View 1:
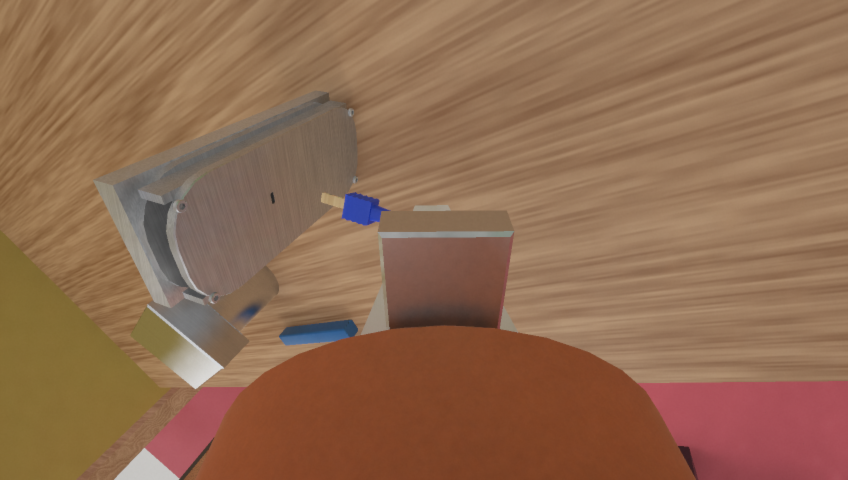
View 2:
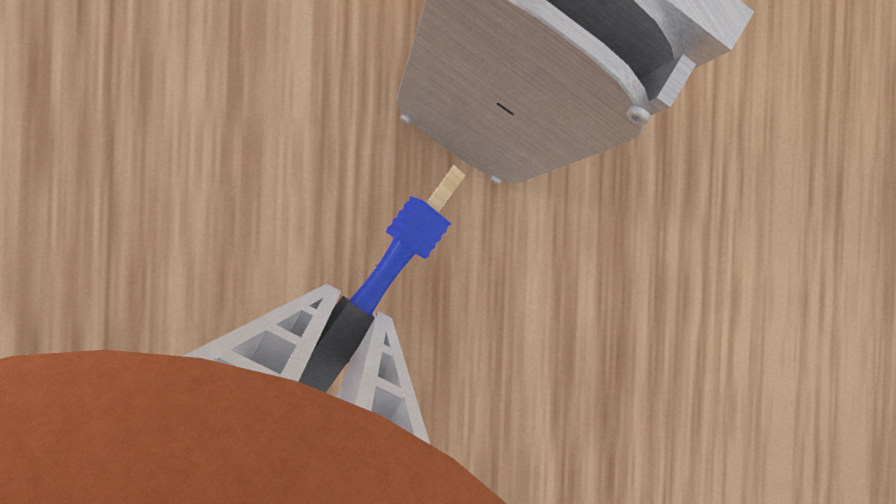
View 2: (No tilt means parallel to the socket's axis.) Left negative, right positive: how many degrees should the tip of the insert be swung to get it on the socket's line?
-3°
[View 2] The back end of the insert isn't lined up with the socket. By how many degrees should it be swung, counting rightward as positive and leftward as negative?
+3°
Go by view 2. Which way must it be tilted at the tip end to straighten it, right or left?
left
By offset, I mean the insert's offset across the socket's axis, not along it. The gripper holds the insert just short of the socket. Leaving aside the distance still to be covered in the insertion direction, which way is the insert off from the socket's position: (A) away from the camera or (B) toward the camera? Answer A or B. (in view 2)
A
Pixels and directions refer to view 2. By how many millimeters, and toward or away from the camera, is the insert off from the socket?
9.7 mm away from the camera.
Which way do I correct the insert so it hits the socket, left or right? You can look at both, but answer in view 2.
right
